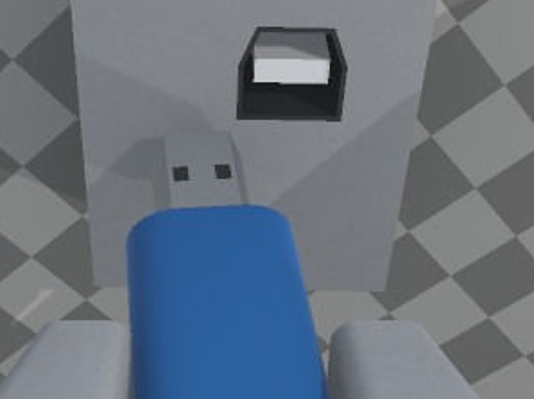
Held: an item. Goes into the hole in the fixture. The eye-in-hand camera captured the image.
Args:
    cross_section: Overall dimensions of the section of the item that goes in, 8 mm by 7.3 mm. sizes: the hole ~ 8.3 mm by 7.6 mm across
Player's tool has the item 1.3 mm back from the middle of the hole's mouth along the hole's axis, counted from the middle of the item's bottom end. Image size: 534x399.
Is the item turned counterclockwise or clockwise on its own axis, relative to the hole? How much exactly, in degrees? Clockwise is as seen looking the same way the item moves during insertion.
counterclockwise, 1 deg

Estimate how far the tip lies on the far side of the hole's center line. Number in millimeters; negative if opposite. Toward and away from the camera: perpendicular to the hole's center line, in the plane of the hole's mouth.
7

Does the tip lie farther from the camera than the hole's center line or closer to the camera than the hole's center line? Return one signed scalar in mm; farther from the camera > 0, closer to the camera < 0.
7

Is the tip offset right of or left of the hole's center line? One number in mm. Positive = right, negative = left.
-9

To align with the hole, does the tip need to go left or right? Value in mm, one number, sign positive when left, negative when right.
-9

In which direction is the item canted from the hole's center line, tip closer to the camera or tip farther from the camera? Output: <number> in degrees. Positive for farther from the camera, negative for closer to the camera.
-8

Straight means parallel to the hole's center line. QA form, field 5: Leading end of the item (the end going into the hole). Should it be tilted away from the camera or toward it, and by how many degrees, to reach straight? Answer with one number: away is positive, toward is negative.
8°

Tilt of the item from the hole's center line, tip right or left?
left

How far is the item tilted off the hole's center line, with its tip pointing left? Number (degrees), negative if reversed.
6

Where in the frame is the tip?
[196, 163]

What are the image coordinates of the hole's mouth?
[292, 75]

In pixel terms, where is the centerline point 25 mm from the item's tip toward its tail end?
[226, 385]

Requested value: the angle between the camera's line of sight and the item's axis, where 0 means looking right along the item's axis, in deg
39 deg

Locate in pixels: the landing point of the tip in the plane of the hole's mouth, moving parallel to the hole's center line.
[196, 156]

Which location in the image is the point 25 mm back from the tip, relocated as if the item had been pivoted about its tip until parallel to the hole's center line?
[189, 355]
